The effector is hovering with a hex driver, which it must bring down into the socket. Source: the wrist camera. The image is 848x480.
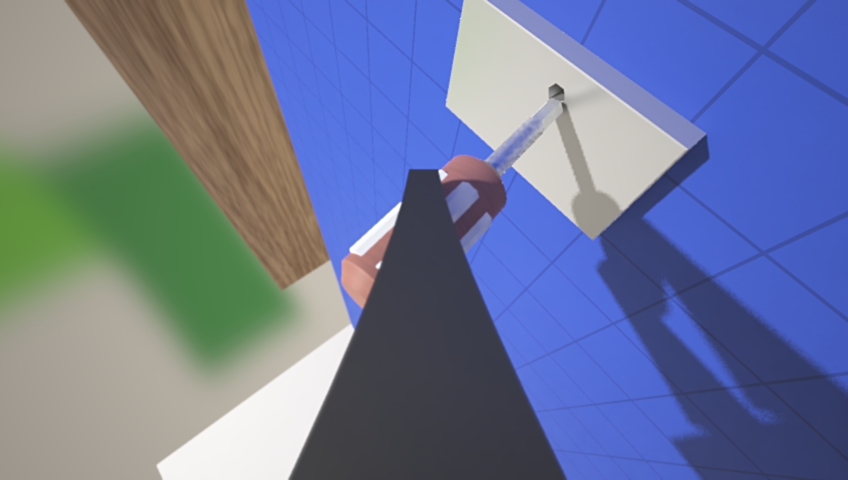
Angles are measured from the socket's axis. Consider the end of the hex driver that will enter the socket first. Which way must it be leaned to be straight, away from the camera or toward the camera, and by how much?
Toward the camera, 3°

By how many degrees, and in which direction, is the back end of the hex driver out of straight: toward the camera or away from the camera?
3°, toward the camera

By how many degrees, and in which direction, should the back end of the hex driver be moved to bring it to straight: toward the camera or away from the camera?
3°, away from the camera

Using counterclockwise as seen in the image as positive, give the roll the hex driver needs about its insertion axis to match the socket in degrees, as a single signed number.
-8

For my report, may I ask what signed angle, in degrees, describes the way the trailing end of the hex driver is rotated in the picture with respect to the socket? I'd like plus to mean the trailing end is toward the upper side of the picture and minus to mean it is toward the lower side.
-10°

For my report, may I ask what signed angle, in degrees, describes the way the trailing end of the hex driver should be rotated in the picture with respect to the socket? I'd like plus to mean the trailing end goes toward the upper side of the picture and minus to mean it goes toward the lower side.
+10°

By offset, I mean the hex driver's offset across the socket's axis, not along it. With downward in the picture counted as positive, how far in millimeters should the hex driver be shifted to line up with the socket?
-3 mm

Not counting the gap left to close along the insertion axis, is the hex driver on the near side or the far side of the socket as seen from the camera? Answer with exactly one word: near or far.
far

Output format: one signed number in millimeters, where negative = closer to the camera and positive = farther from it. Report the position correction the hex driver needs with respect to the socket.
-1
